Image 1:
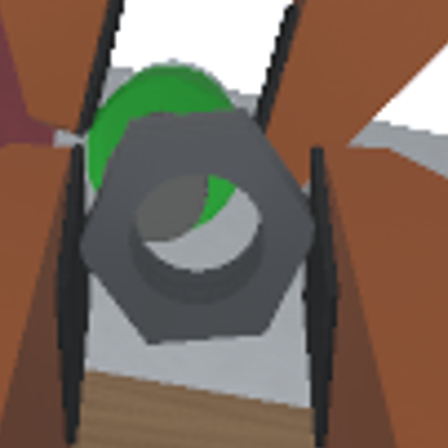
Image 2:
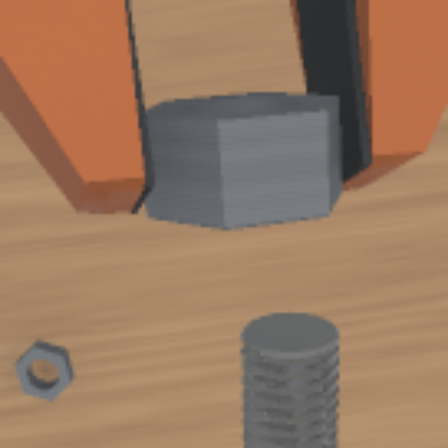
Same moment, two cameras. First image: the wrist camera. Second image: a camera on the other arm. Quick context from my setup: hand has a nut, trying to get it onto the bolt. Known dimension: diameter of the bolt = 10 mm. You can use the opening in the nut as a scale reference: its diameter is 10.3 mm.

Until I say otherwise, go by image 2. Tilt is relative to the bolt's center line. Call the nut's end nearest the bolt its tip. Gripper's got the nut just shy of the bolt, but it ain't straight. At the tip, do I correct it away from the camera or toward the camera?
Away

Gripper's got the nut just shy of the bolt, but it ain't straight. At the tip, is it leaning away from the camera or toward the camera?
Toward

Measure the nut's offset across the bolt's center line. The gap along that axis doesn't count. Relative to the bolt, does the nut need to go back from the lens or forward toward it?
Back from the lens, 1.0 mm.

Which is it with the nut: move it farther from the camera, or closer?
Move it farther from the camera, 1.0 mm.

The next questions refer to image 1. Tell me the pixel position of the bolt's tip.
(154, 189)

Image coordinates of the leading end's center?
(197, 209)

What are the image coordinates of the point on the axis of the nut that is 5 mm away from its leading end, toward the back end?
(197, 227)

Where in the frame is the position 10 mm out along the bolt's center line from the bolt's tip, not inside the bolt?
(149, 205)

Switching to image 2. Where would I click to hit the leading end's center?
(247, 207)

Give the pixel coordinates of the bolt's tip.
(290, 331)

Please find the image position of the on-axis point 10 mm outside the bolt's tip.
(290, 230)

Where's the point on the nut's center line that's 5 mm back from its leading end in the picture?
(243, 148)

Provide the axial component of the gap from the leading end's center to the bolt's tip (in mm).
12.5 mm

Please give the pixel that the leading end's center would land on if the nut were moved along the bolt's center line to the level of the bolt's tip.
(250, 336)

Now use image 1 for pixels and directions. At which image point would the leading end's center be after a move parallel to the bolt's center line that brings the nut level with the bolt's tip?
(198, 189)

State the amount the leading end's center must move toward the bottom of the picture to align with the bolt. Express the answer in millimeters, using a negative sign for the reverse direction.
0.0
